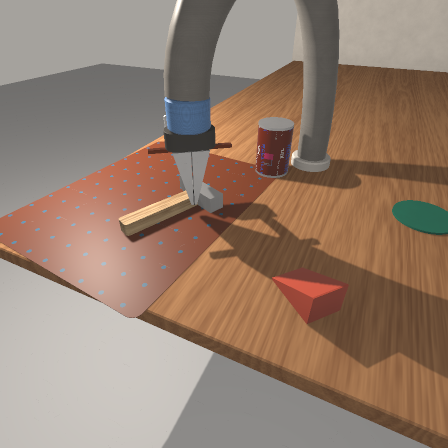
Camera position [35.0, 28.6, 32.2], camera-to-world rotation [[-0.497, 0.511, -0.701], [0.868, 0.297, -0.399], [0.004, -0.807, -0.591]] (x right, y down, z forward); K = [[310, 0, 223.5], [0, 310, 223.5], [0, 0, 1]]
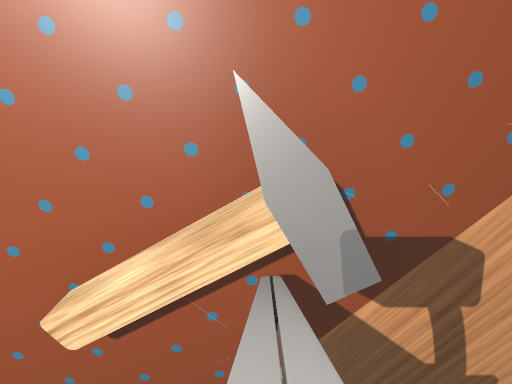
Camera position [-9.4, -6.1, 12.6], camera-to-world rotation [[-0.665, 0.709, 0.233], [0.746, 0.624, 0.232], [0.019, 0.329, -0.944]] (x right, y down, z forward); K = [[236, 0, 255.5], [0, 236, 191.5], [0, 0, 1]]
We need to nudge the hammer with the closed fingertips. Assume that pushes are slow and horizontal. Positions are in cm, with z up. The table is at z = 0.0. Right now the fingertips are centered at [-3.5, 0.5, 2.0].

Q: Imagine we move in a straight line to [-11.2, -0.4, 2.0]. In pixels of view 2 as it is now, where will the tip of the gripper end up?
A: [368, 167]

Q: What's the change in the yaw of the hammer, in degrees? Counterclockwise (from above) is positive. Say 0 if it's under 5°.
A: 48

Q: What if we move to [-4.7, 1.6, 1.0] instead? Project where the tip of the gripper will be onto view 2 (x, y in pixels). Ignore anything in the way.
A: [297, 266]
